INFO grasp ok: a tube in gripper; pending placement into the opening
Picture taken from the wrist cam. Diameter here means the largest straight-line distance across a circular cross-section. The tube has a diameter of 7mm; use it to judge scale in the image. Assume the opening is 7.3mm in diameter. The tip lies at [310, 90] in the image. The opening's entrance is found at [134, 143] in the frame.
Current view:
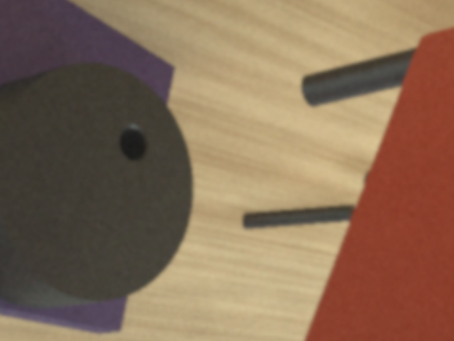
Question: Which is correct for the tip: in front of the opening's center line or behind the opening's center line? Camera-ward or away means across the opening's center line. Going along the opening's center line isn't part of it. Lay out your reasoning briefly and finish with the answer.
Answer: Tip at [310, 90], opening at [134, 143]
Gap along the axis ≈ 41.4 mm
Pushed straight in, it lands at [157, 126]
Its miss has a component of 26.8 px away from the viewer
Scale that way ≈ 3.39 px/mm
Offset = 26.8 / 3.39 = 7.9 mm
Answer: Behind

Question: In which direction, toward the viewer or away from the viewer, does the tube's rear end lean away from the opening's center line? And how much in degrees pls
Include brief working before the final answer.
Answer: Tip at [310, 90]
20 mm back along its center line: [395, 70]
If it were straight, that would be at [395, 71]
The difference has a component of 0.2 px away from the viewer
At about 2.12 px/mm, that's 0.2 / 2.12 = 0.1 mm
Its rear end leans asin(0.1 / 20) = 0° that way
Answer: 0 deg

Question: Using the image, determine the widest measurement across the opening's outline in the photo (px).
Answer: 33 px

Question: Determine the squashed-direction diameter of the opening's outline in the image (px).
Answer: 26 px

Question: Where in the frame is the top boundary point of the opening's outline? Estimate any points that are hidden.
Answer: [130, 127]

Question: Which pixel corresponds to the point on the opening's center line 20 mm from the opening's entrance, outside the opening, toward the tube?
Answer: [206, 127]

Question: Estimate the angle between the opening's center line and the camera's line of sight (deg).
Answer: 45 deg

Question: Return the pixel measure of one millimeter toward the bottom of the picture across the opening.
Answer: 4.6

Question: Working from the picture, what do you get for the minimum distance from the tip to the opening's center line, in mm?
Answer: 8.3 mm
